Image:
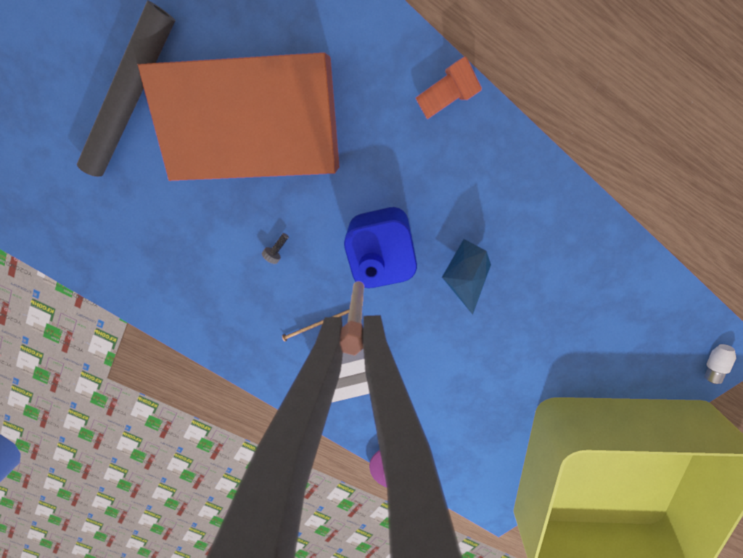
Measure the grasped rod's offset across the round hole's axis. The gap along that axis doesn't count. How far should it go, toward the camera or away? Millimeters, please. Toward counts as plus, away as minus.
+6.6 mm

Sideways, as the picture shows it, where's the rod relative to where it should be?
Too far left

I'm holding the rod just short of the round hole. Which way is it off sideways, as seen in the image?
Left.

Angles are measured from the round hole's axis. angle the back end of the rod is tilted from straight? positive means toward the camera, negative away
+5°

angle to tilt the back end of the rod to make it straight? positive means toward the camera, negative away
-5°
